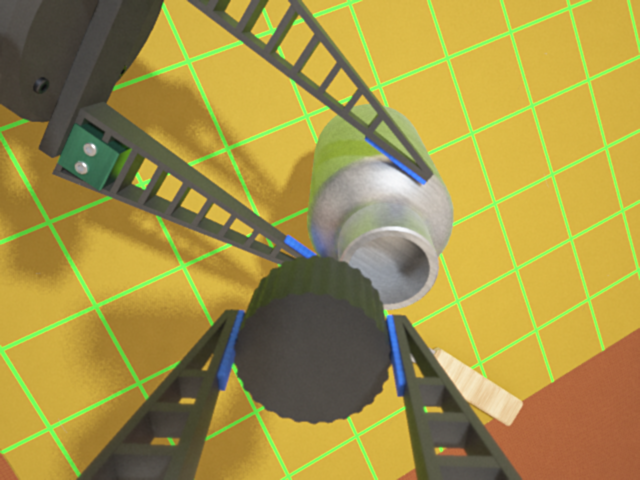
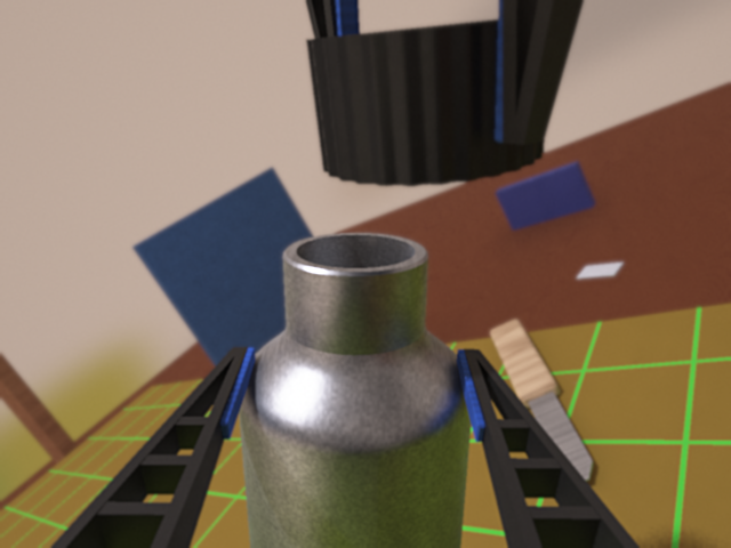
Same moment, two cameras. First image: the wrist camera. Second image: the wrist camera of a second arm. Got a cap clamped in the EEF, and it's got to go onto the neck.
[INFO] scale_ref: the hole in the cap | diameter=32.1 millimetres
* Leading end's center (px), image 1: [316, 316]
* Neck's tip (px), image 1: [388, 271]
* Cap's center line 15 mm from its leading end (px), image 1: [312, 350]
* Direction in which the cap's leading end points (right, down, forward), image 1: [0.05, -0.37, 0.93]
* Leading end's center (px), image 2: [430, 156]
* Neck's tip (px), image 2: [355, 249]
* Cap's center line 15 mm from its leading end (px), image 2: [425, 60]
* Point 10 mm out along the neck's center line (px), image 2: [355, 202]
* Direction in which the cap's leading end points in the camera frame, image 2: [0.09, 0.91, 0.41]
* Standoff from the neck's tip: 21.2 mm
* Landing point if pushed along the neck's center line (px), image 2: [424, 276]
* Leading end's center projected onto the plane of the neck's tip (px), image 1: [318, 272]
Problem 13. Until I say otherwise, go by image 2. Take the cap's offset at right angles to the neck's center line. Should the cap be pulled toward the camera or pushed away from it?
pushed
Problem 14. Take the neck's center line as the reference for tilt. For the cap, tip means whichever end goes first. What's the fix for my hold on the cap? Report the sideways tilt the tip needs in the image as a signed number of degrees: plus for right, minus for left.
-5.5°
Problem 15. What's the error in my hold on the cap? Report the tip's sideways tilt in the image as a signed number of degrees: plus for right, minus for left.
5.5°
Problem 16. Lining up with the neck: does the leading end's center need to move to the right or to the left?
Left
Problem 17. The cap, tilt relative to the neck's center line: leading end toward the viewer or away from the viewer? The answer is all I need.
Away
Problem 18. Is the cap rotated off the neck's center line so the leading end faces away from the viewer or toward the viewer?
Away
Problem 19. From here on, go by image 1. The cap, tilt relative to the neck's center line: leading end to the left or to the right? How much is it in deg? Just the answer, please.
Right, 0.6°
